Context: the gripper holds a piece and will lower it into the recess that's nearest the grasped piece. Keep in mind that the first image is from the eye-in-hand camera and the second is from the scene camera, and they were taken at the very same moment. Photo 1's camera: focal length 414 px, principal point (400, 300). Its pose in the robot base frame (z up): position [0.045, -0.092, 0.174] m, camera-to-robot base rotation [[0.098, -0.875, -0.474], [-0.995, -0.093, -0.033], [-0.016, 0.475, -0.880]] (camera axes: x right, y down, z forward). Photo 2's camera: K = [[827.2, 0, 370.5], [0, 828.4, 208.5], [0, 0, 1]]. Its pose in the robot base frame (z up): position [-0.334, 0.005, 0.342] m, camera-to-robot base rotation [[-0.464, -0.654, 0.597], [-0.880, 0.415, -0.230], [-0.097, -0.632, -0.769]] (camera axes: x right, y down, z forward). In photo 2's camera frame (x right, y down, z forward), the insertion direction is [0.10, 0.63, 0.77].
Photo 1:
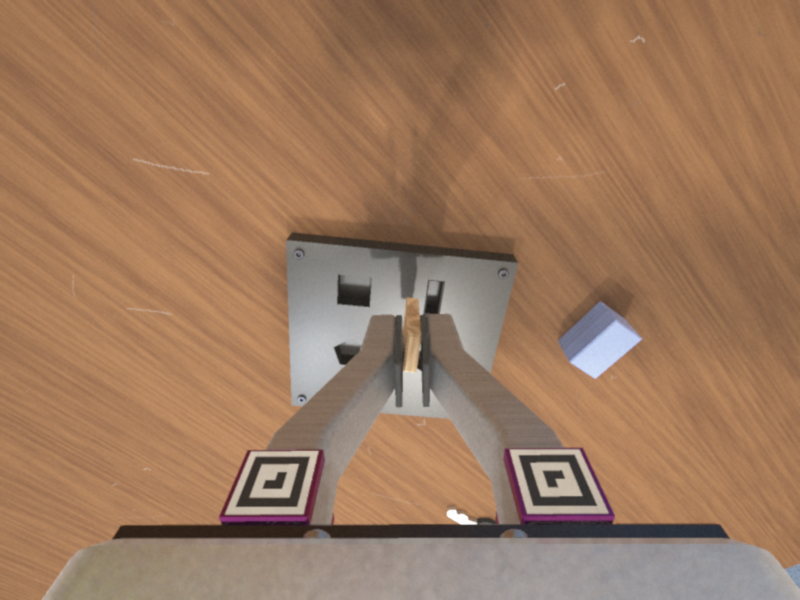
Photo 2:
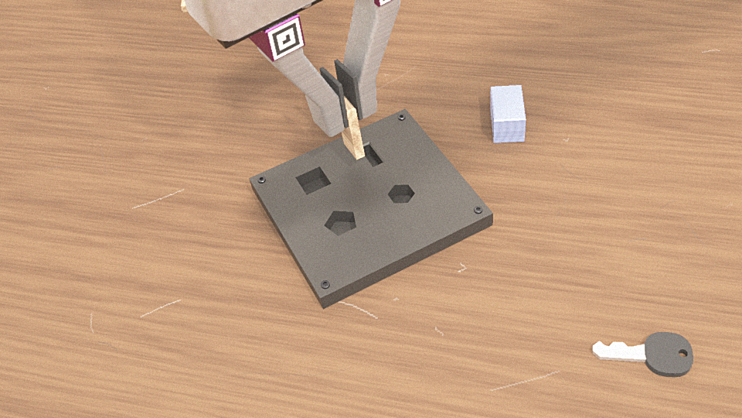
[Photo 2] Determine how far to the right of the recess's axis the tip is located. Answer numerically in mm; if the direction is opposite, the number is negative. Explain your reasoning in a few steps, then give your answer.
Tip at (354, 150), recess at (371, 154)
Gap along the axis ≈ 11.0 mm
Pushed straight in, it lands at (356, 164)
Its miss has a component of 15.9 px to the left
Scale that way ≈ 1.82 px/mm
Offset = 15.9 / 1.82 = 8.7 mm
Answer: -8.7

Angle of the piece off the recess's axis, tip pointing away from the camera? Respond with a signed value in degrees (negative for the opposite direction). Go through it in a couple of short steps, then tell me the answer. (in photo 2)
If it were straight, the piece would be seen about 44° from end-on
It's seen about 49° from end-on
Its back end leans 49 - 44 = 5° further from the camera, so its tip points nearer to the camera
Answer: -5

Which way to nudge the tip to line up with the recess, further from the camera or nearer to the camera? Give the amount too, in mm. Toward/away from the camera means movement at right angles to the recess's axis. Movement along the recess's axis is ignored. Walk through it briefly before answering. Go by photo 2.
Photo 2: tip at (354, 150), recess at (371, 154)
Photo 1: tip at (410, 314), recess at (433, 298)
Let g be the gap along the axis, d the offset away from photo 2's camera, and s the offset to the right in photo 2
s ≈ -8.7 mm
In photo 2 it looks 3.0 mm out along the axis: 0.69 g + 0.73 d + 0.01 s = 3.0
In photo 1 it looks 5.3 mm out along the axis: 0.48 g - 0.72 d + 0.5 s = 5.3
Solving: g = 10.9 mm, d = -6.1 mm
Answer: 6.1 mm further

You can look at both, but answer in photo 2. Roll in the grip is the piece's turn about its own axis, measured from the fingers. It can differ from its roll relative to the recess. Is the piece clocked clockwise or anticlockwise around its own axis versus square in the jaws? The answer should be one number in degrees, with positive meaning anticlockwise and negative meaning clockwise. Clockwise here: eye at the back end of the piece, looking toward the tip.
-8

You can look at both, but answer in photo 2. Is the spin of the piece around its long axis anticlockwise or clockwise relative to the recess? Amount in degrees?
0°

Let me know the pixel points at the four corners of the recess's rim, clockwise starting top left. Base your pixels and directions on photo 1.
(429, 281), (443, 282), (437, 315), (424, 314)

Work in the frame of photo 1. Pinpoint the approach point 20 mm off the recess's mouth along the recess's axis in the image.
(436, 322)

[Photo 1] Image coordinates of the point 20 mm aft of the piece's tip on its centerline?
(411, 336)

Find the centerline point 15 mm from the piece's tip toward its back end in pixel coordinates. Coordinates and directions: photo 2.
(350, 129)

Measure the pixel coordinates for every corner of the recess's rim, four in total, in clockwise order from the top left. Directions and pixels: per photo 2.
(359, 147), (369, 142), (383, 161), (373, 165)

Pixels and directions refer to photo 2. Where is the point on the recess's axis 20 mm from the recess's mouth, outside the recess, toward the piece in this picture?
(367, 128)

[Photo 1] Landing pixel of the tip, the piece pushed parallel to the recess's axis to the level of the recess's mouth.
(410, 301)

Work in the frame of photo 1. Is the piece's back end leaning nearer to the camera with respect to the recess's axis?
yes

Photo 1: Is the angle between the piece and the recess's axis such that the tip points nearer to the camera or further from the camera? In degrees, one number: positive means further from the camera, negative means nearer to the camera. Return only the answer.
5

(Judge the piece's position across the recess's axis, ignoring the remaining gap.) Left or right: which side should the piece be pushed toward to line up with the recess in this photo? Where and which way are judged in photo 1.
right

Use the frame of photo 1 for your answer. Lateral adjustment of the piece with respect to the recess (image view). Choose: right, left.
Right
